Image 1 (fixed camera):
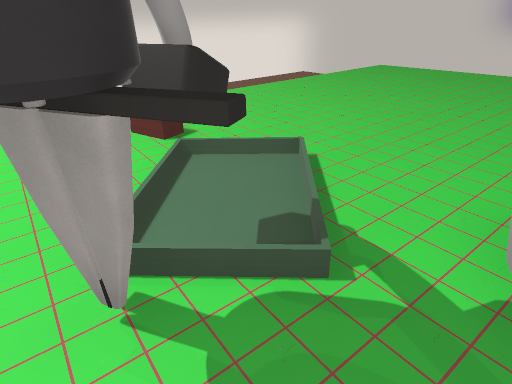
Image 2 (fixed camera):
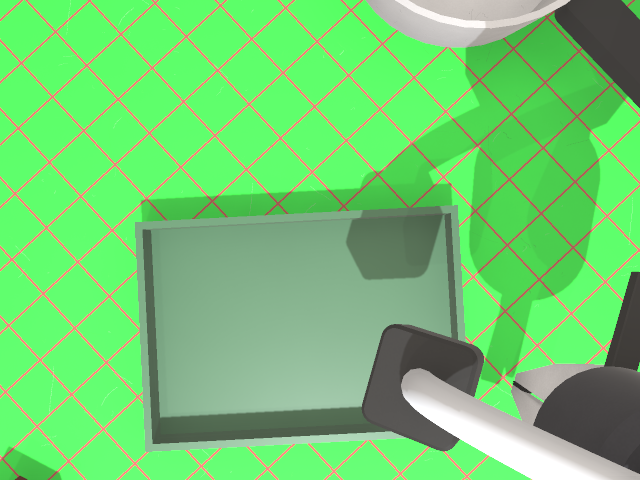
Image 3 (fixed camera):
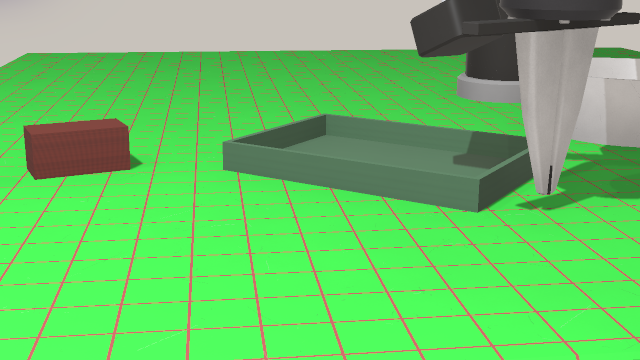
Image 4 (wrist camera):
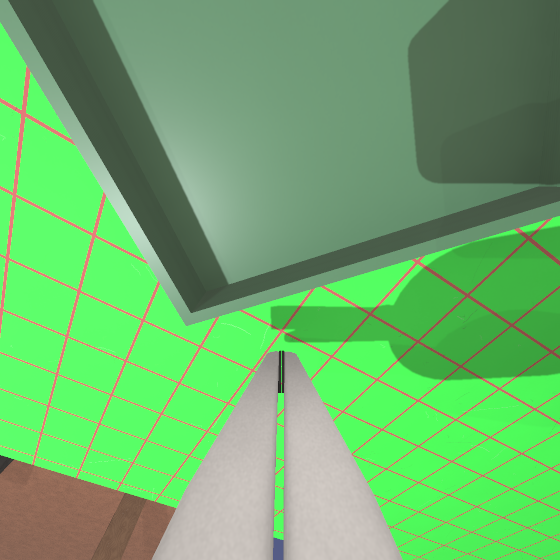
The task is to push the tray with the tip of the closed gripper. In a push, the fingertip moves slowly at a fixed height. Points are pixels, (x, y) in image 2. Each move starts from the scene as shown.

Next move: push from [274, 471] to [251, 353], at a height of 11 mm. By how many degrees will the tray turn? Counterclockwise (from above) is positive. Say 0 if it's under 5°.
-21

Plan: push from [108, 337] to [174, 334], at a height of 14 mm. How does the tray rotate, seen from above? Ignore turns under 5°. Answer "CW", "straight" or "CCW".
straight

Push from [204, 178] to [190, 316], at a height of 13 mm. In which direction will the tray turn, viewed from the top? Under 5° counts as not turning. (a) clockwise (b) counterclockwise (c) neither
b

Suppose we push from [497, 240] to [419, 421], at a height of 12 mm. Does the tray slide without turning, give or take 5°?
No
